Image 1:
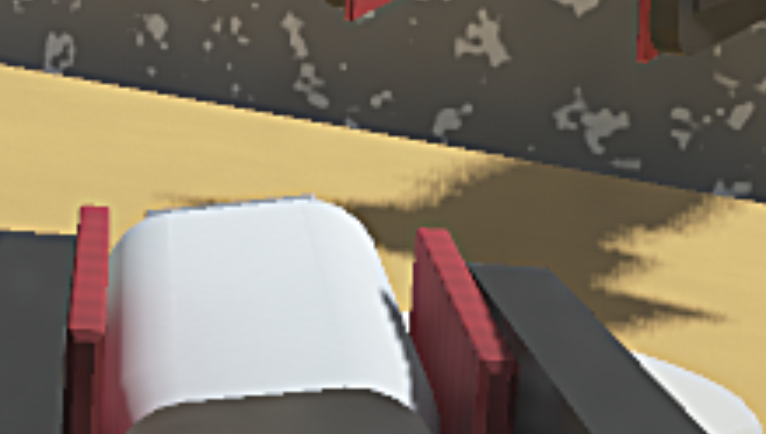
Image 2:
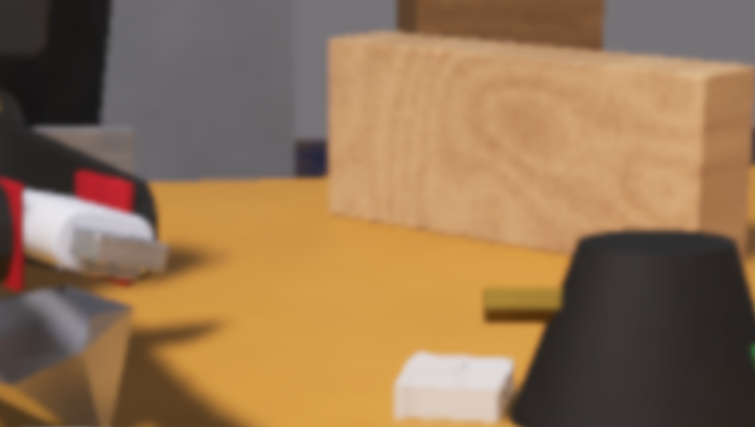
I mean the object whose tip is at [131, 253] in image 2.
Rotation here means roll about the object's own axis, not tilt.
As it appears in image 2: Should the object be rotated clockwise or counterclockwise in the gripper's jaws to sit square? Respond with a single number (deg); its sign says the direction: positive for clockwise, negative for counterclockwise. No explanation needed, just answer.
-10
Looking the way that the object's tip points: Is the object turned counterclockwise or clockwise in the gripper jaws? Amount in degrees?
counterclockwise, 10 degrees
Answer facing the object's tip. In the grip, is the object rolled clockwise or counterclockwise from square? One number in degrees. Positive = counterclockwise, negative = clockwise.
-10
